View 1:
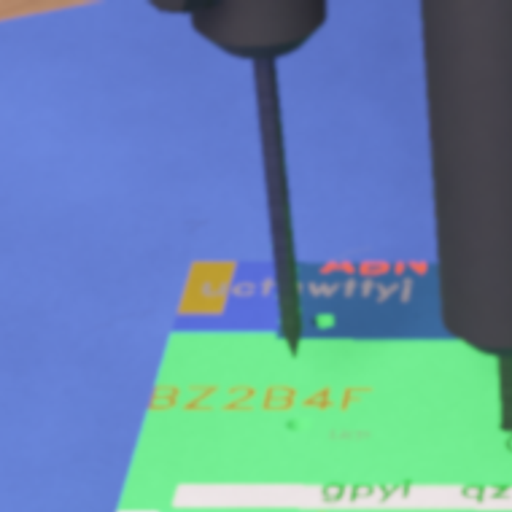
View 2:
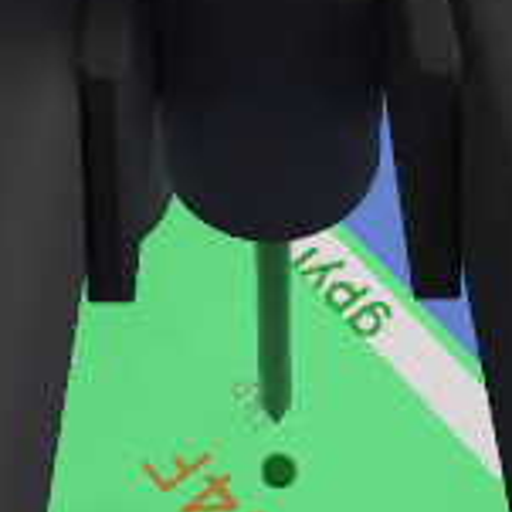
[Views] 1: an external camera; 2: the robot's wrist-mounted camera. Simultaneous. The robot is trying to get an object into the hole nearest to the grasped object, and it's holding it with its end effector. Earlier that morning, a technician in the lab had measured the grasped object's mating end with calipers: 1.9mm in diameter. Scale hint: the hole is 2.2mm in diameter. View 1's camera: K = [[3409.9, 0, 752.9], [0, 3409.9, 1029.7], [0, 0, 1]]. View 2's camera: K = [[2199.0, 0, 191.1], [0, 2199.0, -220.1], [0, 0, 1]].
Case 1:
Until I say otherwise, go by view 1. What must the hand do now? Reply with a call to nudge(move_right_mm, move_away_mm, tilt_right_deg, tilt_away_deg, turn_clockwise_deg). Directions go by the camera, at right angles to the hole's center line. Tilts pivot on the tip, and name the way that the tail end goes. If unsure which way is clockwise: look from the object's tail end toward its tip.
nudge(-0.1, 0.0, 0, 0, 0)
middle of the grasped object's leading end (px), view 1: x=294, y=357
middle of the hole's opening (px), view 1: x=299, y=424
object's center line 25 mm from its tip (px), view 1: x=265, y=71
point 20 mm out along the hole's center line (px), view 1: x=277, y=205
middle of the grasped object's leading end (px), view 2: x=275, y=422
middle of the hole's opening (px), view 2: x=278, y=470
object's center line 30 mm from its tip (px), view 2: x=270, y=139
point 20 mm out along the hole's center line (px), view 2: x=276, y=306
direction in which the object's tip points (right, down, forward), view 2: [0.04, 0.67, 0.74]
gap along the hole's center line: 6 mm
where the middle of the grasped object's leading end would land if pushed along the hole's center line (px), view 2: x=276, y=469
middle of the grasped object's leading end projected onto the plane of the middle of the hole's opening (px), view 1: x=301, y=424
